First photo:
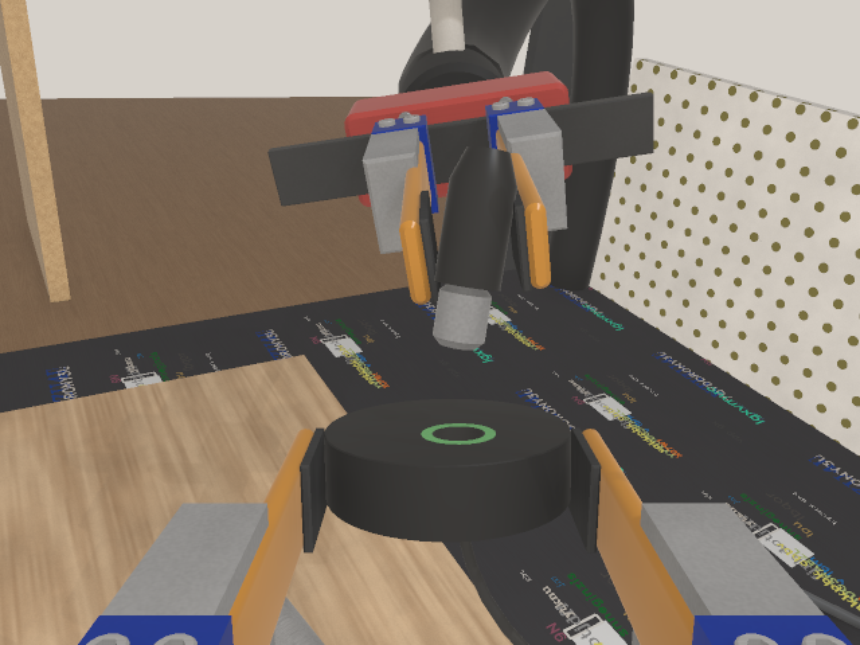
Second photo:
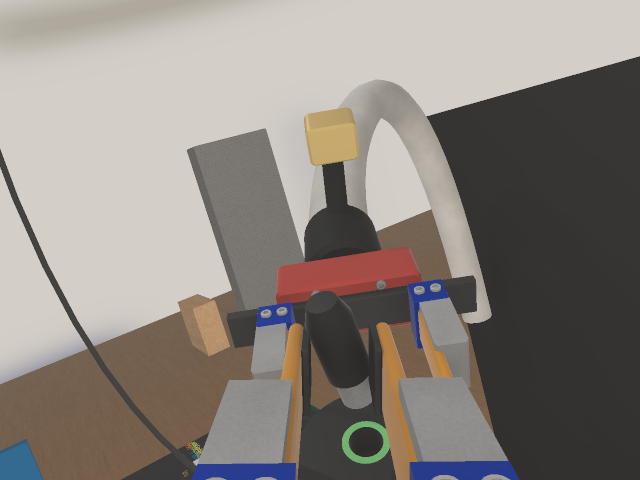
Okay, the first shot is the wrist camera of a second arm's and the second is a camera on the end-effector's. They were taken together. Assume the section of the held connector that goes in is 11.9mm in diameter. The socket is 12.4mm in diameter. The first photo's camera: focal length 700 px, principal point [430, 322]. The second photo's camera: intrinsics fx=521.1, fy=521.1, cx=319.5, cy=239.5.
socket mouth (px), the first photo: [458, 433]
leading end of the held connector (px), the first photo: [457, 346]
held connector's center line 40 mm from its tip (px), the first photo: [485, 168]
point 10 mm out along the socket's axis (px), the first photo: [458, 391]
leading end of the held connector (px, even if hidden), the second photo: [360, 397]
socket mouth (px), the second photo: [366, 441]
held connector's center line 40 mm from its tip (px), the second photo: [325, 311]
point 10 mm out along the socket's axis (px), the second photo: [363, 423]
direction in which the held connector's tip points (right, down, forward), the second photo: [0.30, 0.80, 0.52]
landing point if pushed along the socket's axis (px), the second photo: [365, 436]
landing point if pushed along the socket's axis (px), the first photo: [458, 435]
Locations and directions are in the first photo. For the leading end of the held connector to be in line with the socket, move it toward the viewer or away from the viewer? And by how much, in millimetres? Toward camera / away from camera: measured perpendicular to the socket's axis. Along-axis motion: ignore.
away, 2.1 mm
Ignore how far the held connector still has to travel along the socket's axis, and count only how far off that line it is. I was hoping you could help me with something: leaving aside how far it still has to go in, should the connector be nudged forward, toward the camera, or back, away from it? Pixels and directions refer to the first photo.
back
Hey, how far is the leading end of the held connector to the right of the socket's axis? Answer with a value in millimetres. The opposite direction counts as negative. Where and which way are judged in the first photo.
0.0
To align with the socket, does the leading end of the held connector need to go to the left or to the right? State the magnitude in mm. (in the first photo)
0.0 mm
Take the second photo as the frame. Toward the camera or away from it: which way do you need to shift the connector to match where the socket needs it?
Toward
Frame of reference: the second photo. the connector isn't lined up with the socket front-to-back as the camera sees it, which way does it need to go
forward, toward the camera
